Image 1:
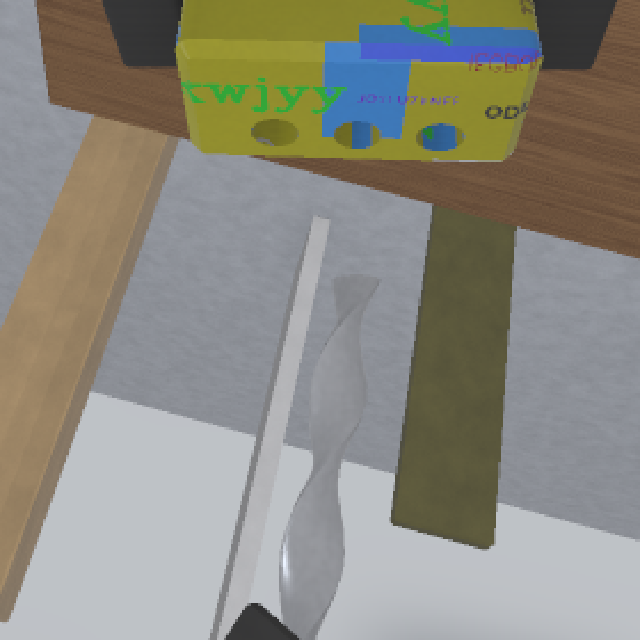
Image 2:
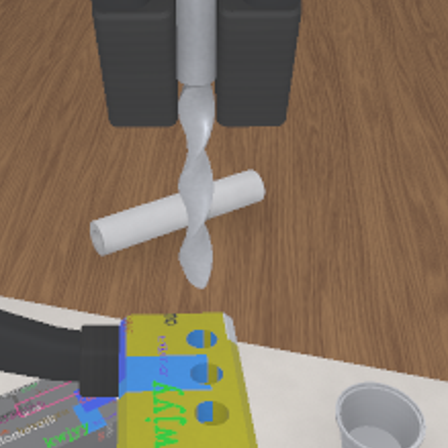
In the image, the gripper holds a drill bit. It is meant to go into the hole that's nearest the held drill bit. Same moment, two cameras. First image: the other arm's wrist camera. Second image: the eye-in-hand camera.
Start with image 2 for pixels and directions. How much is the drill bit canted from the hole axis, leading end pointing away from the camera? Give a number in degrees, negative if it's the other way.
9

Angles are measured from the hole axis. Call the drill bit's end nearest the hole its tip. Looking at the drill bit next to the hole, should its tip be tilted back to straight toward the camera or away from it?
Its tip should be tilted back toward the camera.

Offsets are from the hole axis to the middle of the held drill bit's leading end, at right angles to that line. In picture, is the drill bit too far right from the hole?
No

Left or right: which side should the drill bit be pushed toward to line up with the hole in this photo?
right
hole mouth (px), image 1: [357, 135]
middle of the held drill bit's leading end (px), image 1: [356, 280]
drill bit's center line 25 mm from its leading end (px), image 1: [312, 556]
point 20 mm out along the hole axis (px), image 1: [358, 299]
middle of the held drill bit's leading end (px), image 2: [195, 278]
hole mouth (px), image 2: [206, 373]
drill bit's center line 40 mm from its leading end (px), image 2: [196, 54]
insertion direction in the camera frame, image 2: [0.03, 0.94, 0.33]
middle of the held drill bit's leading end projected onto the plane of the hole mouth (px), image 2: [196, 374]
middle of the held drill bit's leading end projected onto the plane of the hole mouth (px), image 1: [355, 126]

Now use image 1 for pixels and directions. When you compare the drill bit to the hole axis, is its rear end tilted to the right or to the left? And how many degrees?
left, 9°

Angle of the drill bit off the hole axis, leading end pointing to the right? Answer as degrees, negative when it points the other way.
9
